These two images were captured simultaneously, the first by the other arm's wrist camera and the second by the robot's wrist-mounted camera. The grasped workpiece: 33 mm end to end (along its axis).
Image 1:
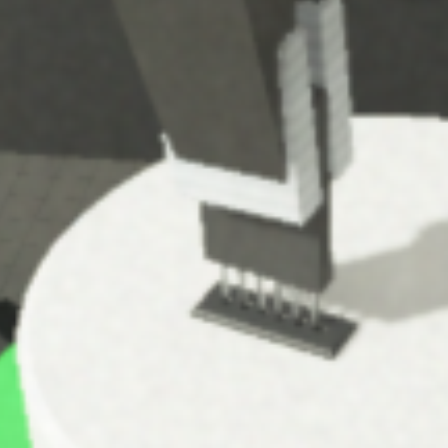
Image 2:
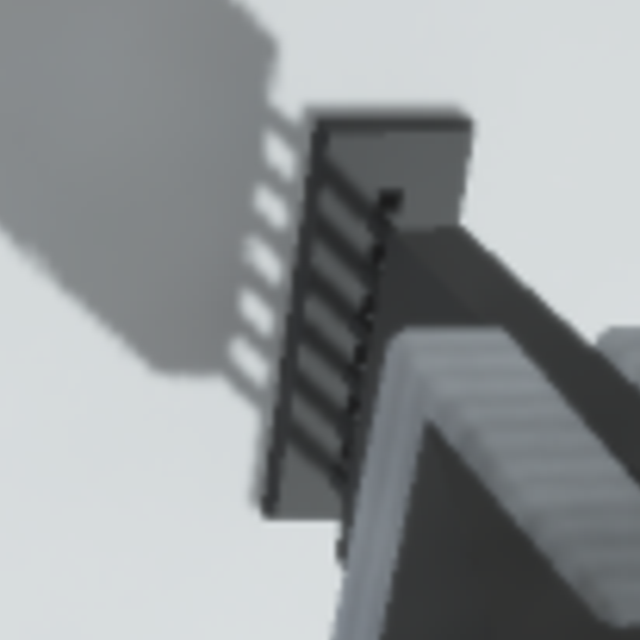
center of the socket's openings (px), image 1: (273, 314)
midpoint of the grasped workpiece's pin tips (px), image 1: (270, 308)
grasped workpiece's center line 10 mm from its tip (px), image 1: (266, 244)
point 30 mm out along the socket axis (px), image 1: (267, 104)
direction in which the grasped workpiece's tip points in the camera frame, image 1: [0.03, 0.84, 0.54]
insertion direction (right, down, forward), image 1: [0.01, 0.87, 0.50]
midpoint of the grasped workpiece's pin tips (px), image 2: (353, 347)
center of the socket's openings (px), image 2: (369, 330)
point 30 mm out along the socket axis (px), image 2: (590, 609)
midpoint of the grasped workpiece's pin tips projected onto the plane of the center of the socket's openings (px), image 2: (352, 346)
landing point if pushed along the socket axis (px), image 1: (270, 309)
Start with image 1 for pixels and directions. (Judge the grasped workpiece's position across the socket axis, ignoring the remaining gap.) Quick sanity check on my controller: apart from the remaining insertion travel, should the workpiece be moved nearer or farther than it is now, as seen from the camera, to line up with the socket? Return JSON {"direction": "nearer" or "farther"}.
{"direction": "nearer"}
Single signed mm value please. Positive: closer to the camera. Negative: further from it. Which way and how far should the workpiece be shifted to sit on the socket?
1.0
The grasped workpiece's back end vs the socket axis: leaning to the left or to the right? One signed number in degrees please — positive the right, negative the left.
-1
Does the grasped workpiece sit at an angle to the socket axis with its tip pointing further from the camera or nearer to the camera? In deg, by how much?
2° further
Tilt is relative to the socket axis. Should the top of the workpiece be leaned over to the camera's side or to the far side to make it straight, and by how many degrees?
To the far side, 2 degrees.
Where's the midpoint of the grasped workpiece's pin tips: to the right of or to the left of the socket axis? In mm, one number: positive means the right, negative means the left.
-0.4
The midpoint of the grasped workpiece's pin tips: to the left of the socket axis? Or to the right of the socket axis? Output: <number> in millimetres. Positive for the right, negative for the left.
-0.4
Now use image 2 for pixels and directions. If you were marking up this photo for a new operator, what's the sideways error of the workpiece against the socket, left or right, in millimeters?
Left, 0.7 mm
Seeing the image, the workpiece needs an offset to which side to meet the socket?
The right
